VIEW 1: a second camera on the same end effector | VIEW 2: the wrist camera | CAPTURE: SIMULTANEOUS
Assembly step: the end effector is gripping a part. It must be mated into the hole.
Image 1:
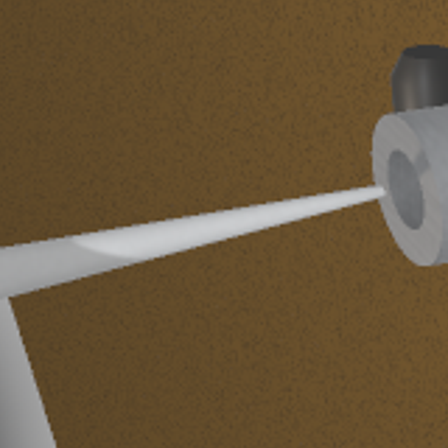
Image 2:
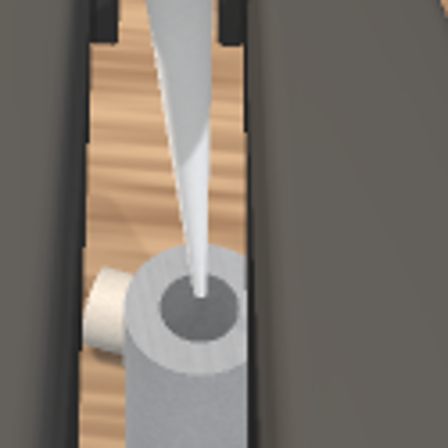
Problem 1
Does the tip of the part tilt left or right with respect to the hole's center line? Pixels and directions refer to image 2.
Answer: Right
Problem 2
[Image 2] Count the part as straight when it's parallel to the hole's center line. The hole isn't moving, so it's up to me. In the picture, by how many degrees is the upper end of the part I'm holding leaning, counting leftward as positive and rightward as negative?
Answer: 3.1°
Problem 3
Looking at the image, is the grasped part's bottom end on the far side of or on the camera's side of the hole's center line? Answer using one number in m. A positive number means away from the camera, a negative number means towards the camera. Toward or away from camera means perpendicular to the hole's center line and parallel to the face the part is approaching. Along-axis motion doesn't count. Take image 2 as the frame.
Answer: 0.0003
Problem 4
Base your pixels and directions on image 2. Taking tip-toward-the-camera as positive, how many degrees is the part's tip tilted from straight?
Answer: -1.9 degrees
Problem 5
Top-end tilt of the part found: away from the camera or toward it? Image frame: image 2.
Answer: The top end is tilted 1.9° toward the camera.
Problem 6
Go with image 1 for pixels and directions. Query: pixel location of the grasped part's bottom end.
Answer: (381, 190)
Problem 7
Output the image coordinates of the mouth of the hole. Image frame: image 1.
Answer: (405, 189)
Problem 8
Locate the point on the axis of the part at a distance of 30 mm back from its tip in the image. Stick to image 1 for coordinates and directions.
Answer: (60, 260)
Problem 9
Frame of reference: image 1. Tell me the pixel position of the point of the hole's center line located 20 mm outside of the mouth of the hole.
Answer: (188, 222)
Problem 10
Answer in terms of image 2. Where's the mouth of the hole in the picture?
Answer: (199, 307)
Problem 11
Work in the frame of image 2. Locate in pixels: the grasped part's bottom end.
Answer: (199, 292)
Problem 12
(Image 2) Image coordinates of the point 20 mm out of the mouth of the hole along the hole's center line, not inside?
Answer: (203, 178)
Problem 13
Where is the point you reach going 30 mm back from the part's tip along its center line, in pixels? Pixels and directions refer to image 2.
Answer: (186, 97)
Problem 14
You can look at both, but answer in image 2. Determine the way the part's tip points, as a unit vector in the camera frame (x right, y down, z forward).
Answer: [0.03, 0.67, 0.75]
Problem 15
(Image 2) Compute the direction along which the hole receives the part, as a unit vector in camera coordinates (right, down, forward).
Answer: [-0.02, 0.69, 0.72]
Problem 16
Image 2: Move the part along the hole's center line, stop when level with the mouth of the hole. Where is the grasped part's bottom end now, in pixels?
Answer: (199, 304)
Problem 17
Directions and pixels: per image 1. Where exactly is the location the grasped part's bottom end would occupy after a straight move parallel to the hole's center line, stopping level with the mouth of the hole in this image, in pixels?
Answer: (403, 187)
